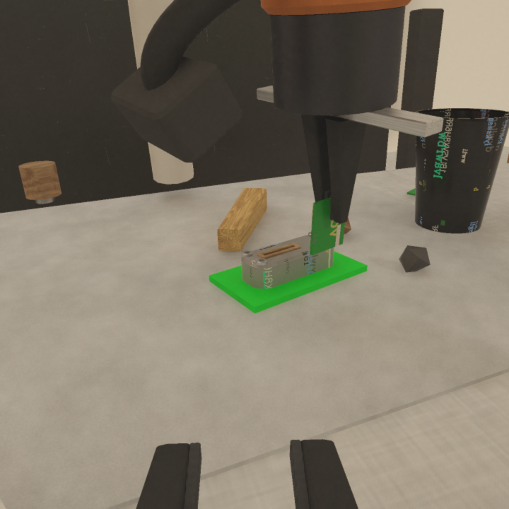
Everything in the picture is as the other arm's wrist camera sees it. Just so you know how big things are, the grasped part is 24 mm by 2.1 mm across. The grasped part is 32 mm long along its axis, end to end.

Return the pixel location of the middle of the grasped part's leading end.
(326, 249)
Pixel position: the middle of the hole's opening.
(279, 249)
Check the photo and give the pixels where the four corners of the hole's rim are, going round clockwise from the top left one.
(262, 253), (293, 244), (296, 245), (265, 255)
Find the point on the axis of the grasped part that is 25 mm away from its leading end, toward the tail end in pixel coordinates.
(329, 209)
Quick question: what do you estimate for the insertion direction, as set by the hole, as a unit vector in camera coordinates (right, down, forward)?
[0.03, 0.91, 0.40]
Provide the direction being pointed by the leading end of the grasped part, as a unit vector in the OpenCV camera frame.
[0.00, 0.86, 0.51]
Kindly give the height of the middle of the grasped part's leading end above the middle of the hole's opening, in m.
0.009 m
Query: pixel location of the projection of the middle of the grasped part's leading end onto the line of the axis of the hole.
(279, 236)
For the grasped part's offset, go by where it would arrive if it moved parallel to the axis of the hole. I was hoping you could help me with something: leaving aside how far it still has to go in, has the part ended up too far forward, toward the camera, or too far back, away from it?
forward
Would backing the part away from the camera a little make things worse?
No
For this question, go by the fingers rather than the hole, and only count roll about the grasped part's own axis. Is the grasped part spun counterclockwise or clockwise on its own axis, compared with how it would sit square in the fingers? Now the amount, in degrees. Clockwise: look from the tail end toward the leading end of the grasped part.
clockwise, 1°
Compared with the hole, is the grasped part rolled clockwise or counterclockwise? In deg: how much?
0°
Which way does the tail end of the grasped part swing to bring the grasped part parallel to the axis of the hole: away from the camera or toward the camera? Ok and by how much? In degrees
away, 7°
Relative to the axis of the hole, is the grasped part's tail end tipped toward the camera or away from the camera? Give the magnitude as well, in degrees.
toward, 7°
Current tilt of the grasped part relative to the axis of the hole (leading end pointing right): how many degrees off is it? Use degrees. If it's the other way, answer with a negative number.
-2
